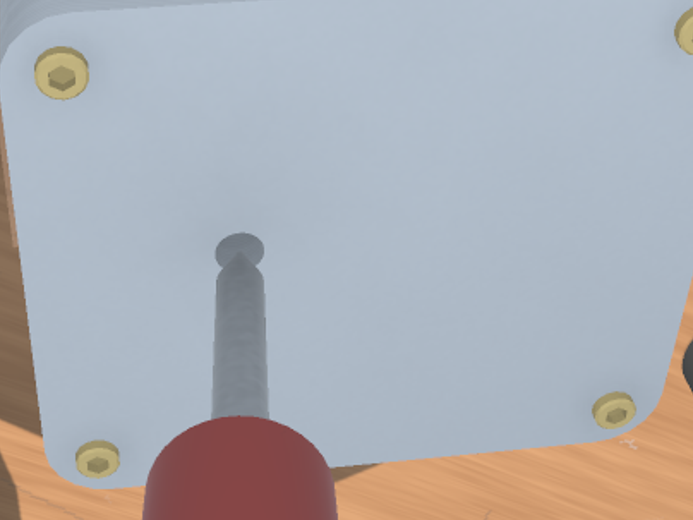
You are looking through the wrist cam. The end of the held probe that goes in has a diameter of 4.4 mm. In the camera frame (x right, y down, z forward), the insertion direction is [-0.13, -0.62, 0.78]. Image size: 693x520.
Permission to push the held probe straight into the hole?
Not yet. Swing the held probe's back end 5° right and 16° away from the camera, pivoting on its tip. Then push it straight in.
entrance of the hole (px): (239, 252)
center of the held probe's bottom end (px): (240, 254)
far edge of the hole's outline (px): (243, 271)
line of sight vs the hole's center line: 40°
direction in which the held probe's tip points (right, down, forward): [0.00, -0.40, 0.92]
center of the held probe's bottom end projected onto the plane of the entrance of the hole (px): (239, 252)
